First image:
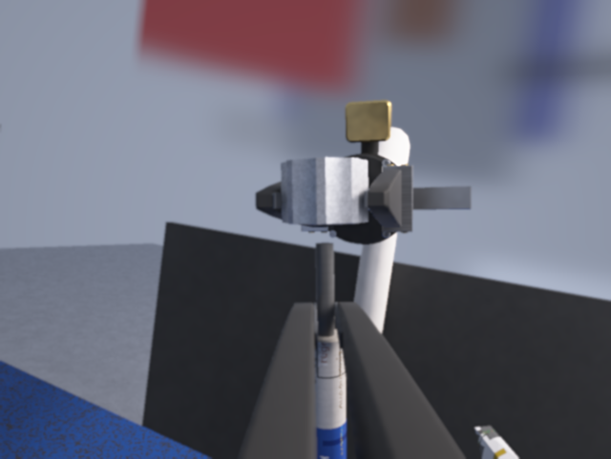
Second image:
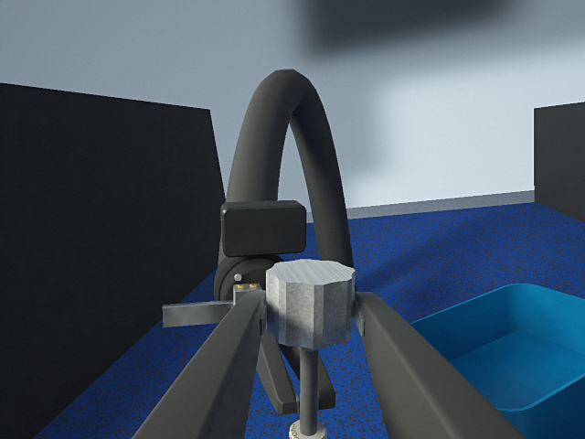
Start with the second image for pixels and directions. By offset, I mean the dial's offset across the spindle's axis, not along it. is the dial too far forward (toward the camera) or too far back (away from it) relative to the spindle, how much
too far forward, 1.3 mm
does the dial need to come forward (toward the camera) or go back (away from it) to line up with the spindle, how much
back, 1.3 mm
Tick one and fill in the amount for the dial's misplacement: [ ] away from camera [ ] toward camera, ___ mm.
Toward camera, 1.3 mm
